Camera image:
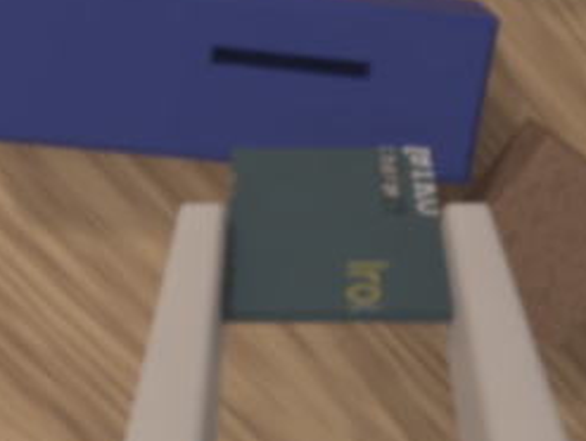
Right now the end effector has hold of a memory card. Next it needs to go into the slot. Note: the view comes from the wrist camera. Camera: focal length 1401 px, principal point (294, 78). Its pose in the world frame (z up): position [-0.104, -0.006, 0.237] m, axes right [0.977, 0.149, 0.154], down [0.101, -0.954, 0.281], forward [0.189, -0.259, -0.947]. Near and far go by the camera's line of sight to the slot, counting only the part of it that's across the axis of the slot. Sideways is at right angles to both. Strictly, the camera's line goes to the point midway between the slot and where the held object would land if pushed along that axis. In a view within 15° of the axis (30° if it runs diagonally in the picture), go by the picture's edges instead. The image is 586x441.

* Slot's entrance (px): (292, 64)
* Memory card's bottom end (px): (330, 154)
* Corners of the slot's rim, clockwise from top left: (214, 47), (371, 64), (368, 81), (212, 64)
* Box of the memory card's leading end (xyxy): [232, 147, 428, 161]
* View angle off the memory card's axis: 31.3°
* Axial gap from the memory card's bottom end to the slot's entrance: 43.8 mm
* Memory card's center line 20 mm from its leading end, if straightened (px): (362, 215)
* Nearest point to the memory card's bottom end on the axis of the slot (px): (346, 161)
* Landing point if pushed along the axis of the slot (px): (278, 59)

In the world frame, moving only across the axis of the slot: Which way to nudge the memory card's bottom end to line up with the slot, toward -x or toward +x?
+x

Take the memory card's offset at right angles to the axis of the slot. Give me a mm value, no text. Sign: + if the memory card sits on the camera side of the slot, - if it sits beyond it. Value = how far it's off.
1.8

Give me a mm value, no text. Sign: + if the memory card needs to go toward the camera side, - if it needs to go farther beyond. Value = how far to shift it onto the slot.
-1.8

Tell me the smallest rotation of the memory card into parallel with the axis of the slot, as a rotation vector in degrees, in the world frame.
[-13, 7, 0]

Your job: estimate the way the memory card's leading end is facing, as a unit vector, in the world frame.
[0.12, 0.22, -0.97]

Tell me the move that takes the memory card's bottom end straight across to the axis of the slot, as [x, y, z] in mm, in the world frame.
[2.2, -0.6, 0.0]

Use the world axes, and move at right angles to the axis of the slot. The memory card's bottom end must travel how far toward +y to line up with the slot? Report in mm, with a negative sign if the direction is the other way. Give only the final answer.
-0.6

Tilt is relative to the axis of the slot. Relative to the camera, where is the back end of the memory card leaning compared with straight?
Away from the camera

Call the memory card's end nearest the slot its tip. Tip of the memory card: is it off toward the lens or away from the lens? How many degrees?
Toward the lens, 6.4°

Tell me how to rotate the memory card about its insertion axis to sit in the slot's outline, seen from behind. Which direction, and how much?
Clockwise, 9.6 degrees

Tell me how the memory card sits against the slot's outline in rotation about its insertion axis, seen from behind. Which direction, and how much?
Counterclockwise, 9.6 degrees
